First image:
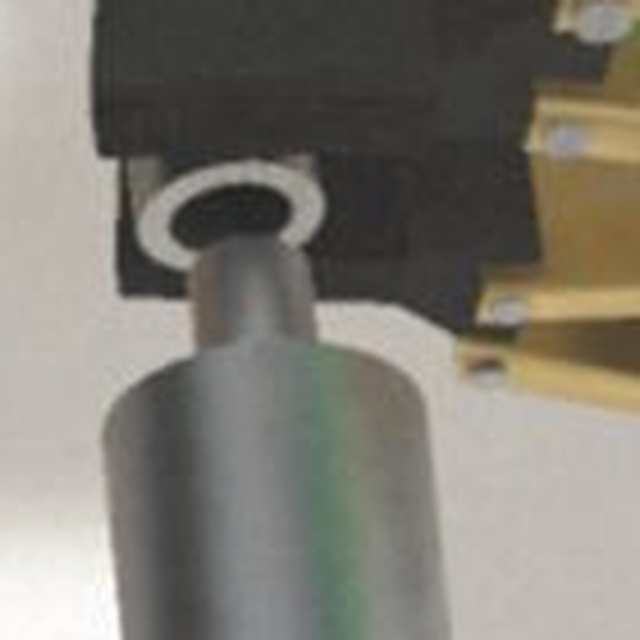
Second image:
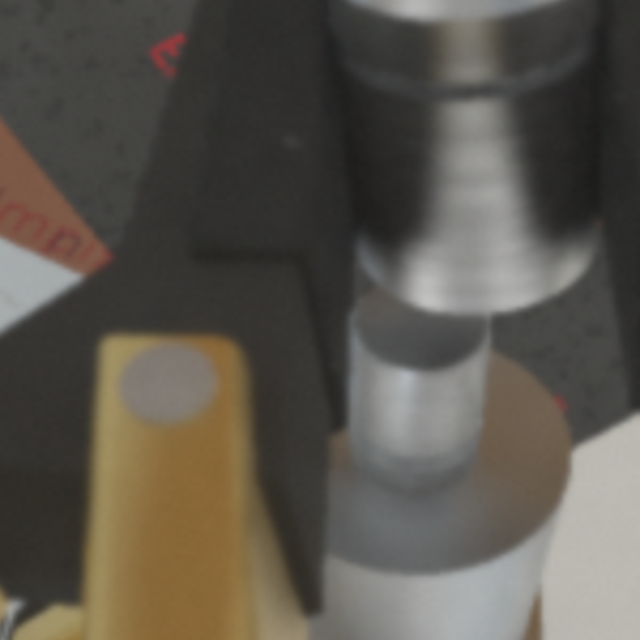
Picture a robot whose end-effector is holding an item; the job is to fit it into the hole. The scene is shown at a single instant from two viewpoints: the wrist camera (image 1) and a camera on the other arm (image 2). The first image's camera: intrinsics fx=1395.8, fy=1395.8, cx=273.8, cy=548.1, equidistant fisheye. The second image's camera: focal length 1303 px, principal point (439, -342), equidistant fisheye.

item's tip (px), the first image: (248, 270)
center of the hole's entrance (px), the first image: (231, 220)
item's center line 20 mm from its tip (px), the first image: (269, 474)
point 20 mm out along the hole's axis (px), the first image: (268, 413)
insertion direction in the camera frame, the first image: [-0.17, -0.92, 0.35]
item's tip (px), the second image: (421, 322)
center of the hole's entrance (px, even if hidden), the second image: (477, 232)
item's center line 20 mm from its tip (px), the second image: (413, 470)
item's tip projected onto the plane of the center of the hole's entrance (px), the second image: (413, 237)
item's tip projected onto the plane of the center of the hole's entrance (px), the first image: (233, 191)
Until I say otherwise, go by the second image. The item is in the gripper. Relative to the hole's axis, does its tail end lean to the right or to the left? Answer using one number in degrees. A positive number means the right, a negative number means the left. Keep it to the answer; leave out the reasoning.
-5
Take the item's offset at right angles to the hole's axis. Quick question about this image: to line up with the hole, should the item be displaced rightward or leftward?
It should be displaced rightward.
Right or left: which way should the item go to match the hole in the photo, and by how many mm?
Right, 5 mm
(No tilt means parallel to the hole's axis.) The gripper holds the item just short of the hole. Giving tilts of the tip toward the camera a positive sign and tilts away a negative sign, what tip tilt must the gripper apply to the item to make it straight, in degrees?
-5°
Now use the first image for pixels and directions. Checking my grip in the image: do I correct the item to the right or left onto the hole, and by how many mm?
Left, 1 mm
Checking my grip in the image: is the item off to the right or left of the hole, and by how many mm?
Right, 1 mm
